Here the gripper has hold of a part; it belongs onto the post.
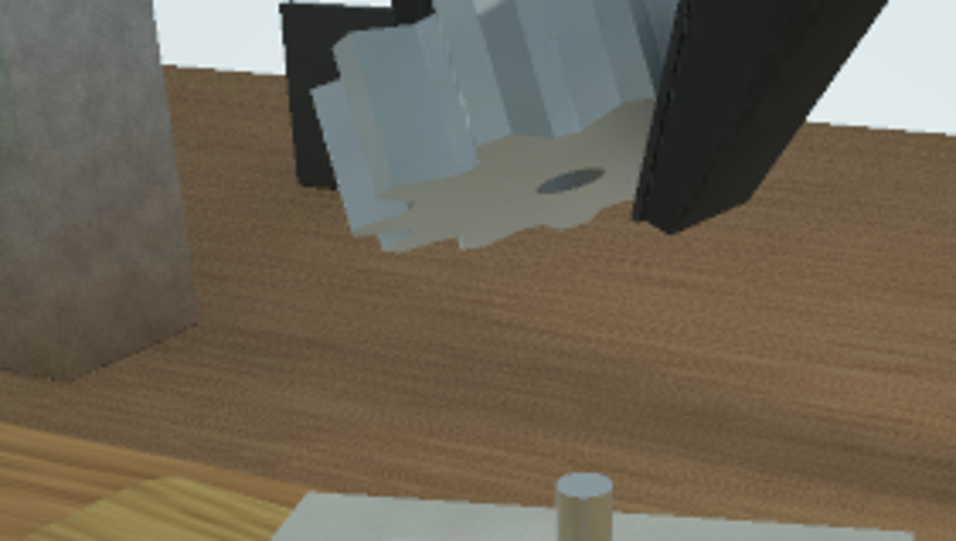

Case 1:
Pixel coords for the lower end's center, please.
x=570, y=181

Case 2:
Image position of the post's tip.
x=584, y=484

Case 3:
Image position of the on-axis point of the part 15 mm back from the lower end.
x=534, y=56

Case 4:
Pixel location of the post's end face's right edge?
x=613, y=484

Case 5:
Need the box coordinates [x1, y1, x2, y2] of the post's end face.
[555, 472, 613, 497]

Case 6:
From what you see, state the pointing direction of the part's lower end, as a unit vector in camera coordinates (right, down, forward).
[0.28, 0.96, 0.01]

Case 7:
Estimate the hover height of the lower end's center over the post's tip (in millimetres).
38.6 mm

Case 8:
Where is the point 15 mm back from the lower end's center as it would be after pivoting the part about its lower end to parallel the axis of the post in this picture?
x=569, y=45

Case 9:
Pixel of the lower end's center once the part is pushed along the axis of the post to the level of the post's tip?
x=573, y=480

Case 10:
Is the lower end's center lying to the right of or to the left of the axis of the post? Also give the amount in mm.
left, 1.4 mm

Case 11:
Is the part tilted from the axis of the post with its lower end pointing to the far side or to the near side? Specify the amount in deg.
near side, 26°

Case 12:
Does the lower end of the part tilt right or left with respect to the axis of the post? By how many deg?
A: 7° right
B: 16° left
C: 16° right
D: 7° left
C

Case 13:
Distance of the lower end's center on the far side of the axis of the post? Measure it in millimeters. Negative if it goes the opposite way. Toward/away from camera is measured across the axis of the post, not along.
1.3
